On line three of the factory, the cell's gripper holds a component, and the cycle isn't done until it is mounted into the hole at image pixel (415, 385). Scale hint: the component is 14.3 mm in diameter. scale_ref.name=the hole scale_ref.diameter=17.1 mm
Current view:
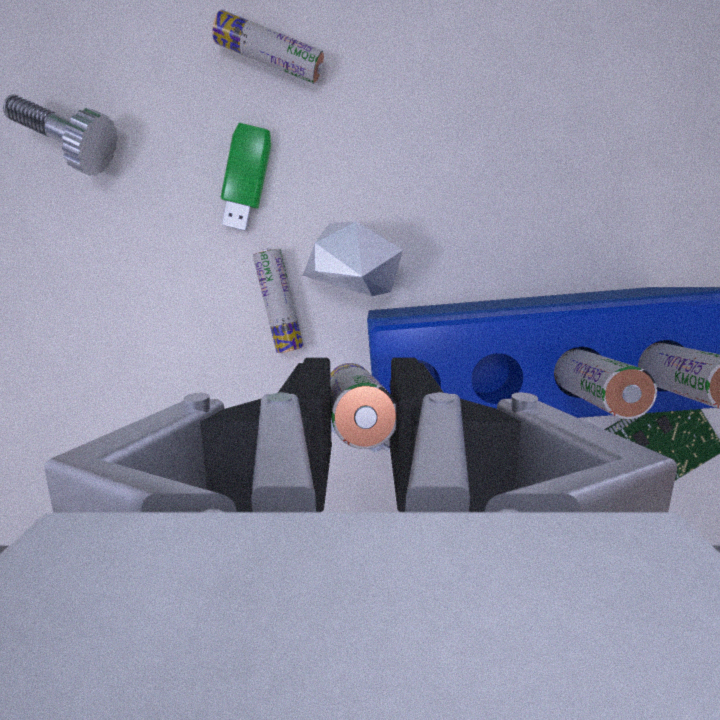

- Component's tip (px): (349, 385)
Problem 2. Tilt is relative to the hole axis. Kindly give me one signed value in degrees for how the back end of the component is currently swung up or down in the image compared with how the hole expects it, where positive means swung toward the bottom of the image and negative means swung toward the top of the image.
-4°
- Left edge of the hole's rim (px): (389, 384)
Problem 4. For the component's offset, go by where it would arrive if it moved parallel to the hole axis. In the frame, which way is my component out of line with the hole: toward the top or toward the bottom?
top
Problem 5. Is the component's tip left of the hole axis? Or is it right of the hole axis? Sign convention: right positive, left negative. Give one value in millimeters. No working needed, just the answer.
-21.4
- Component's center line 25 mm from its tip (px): (355, 398)
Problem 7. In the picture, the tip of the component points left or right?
left
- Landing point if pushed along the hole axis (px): (351, 378)
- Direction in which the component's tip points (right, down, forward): [-0.09, -0.08, 0.99]
